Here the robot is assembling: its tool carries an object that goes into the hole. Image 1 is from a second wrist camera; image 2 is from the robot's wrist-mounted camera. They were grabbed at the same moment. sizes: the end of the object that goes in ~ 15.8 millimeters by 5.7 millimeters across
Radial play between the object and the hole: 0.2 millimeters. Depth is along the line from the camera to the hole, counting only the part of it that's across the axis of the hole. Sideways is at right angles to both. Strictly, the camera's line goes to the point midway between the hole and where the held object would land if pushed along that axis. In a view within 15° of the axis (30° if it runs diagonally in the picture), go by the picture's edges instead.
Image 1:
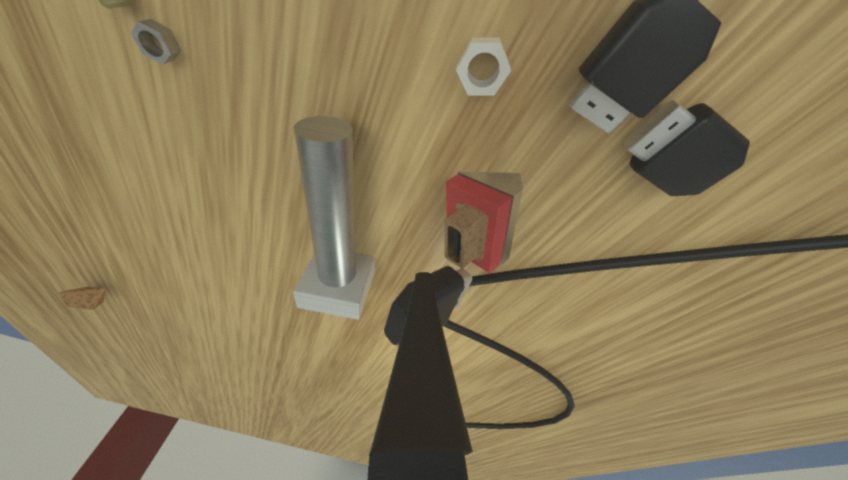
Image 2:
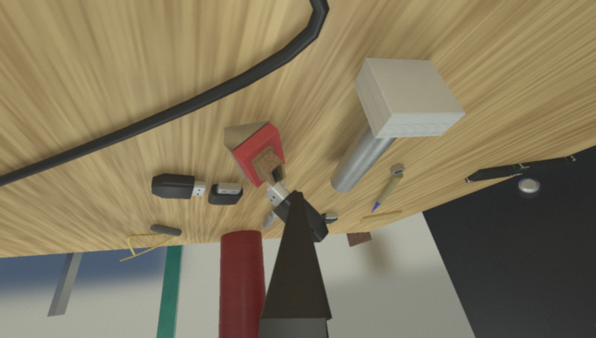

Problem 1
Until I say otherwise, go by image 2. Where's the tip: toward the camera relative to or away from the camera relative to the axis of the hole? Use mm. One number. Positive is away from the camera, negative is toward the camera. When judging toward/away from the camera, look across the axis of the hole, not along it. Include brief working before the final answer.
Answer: Image 2: tip at (271, 189), hole at (278, 175)
Image 1: tip at (459, 287), hole at (454, 245)
Let g be the gap along the axis, d the offset away from image 2's camera, and s the offset downward in image 2
s ≈ 7.0 mm
In image 2 it looks 2.1 mm out along the axis: 0.92 g + 0.4 d - 0.01 s = 2.1
In image 1 it looks 7.8 mm out along the axis: 0.83 g - 0.39 d - 0.39 s = 7.8
Solving: g = 7.3 mm, d = -11.4 mm
=> -11.4
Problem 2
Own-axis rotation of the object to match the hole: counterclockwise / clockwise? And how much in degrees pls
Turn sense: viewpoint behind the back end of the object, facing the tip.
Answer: Counterclockwise, 7°
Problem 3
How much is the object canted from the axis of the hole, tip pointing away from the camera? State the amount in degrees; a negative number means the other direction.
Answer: -19
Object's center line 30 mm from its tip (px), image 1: (395, 324)
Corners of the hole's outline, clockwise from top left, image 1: (447, 224), (461, 232), (460, 264), (447, 256)
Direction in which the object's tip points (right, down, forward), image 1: [0.70, -0.25, 0.67]
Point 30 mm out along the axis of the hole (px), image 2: (321, 214)
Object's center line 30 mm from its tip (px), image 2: (318, 236)
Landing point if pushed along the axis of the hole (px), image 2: (261, 178)
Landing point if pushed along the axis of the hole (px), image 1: (472, 275)
